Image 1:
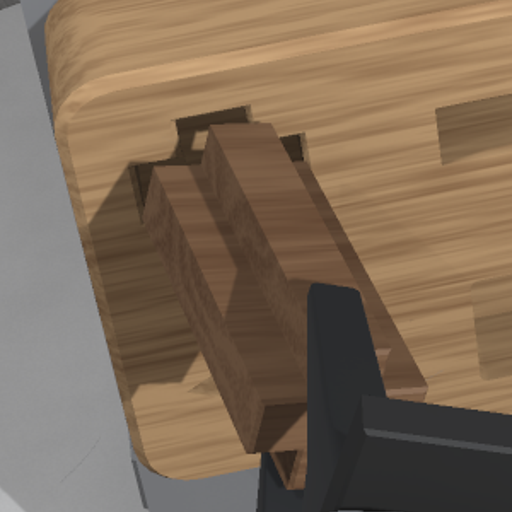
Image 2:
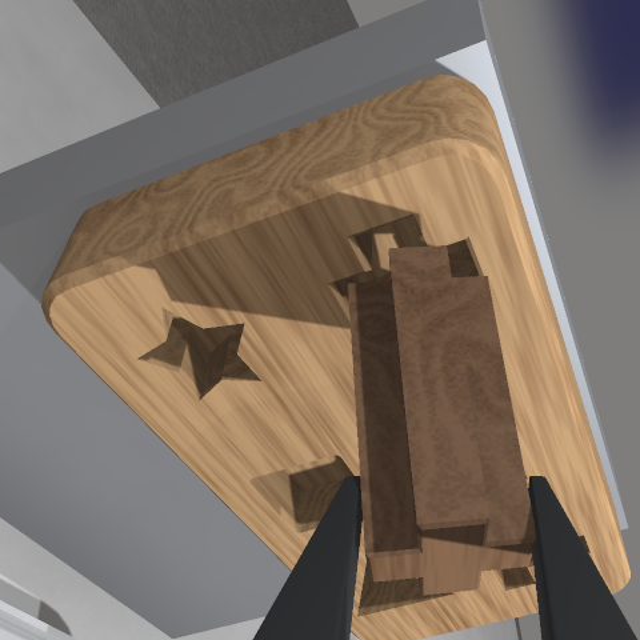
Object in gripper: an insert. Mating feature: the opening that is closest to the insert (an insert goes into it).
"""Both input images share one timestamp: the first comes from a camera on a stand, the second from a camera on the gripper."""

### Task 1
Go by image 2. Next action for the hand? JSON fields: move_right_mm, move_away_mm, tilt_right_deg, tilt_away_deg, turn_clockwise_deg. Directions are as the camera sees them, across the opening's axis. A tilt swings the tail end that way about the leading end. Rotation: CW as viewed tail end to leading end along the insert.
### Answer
{"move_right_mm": -1.7, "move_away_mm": 0.7, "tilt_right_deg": -4, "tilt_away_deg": -10, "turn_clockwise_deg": -20}
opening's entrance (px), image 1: (222, 179)
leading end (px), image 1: (223, 187)
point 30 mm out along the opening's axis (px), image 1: (245, 304)
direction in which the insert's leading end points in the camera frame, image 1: [-0.36, -0.55, 0.75]
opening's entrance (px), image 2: (409, 287)
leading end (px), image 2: (418, 297)
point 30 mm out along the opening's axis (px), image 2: (412, 391)
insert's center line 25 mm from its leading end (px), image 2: (431, 400)
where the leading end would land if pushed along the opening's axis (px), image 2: (418, 284)
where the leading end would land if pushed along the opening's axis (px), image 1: (221, 171)
